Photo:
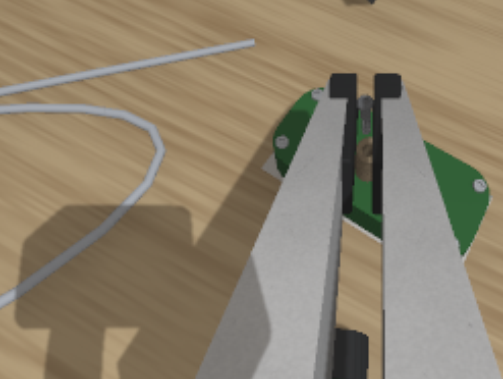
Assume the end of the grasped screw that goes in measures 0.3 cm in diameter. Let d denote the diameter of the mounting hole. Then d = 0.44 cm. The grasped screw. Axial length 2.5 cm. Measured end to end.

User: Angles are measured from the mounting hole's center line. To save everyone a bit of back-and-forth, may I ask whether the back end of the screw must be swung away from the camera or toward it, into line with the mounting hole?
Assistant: Away
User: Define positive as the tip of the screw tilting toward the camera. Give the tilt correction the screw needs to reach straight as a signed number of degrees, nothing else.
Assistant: 8.0
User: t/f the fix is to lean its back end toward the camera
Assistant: false
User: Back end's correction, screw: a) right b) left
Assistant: a
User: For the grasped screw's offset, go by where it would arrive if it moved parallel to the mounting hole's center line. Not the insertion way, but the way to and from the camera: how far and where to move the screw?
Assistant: 1.7 mm closer to the camera
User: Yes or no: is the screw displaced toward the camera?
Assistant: No
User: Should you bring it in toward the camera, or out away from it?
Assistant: In toward the camera
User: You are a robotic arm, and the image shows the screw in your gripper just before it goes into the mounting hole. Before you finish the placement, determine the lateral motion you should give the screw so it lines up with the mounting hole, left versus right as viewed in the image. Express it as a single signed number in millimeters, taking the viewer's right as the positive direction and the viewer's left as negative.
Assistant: +1.9 mm
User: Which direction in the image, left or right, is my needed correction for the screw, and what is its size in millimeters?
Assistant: Right, 1.9 mm
